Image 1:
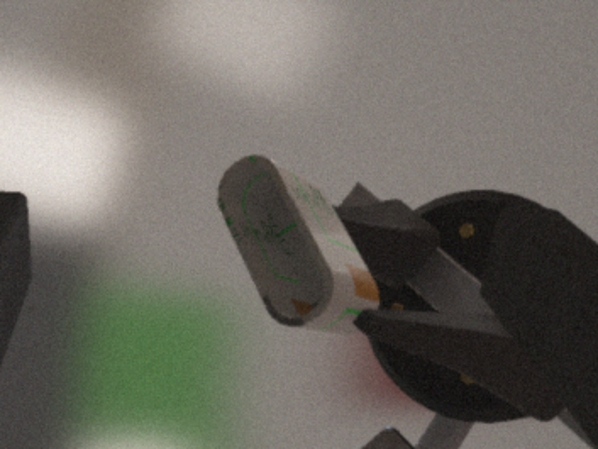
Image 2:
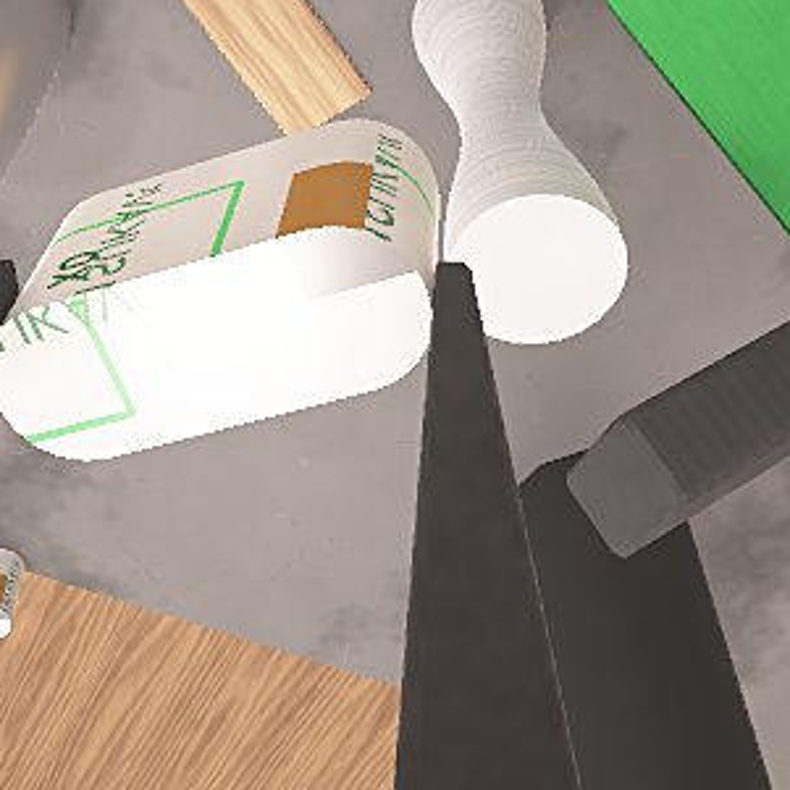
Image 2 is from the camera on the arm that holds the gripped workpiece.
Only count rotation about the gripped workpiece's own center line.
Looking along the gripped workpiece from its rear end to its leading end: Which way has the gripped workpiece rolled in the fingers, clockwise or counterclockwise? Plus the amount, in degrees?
17° counterclockwise
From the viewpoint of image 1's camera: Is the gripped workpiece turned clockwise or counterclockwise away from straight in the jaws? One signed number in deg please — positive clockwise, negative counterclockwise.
+17
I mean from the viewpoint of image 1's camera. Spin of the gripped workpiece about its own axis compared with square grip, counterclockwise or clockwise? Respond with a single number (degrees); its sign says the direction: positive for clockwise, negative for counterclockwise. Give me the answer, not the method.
+17
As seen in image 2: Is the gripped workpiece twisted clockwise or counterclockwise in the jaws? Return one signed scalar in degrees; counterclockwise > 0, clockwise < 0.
+17
